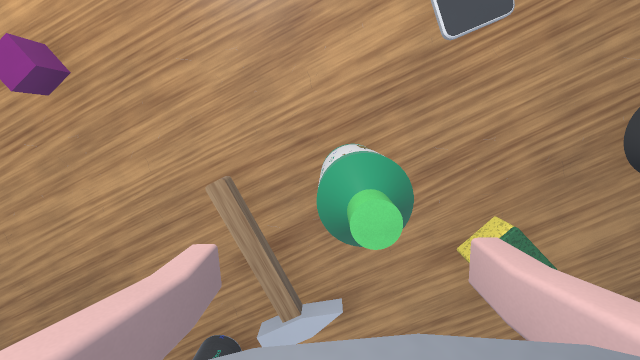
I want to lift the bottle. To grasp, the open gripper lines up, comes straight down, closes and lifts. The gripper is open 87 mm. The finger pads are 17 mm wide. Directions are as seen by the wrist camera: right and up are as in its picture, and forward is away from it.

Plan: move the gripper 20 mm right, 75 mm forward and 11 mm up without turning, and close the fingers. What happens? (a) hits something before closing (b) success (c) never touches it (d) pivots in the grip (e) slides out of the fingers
b

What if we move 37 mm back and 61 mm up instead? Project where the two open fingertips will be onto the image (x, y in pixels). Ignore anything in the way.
[162, 44] and [559, 24]

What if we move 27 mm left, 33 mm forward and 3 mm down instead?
[187, 252] and [373, 248]

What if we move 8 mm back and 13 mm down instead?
[211, 314] and [483, 310]

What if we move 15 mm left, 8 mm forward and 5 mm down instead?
[187, 274] and [418, 270]

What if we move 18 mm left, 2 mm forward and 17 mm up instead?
[171, 219] and [413, 212]

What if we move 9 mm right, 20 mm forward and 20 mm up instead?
[257, 206] and [465, 200]

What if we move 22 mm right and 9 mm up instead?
[280, 240] and [532, 234]

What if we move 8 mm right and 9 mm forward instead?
[249, 260] and [480, 255]
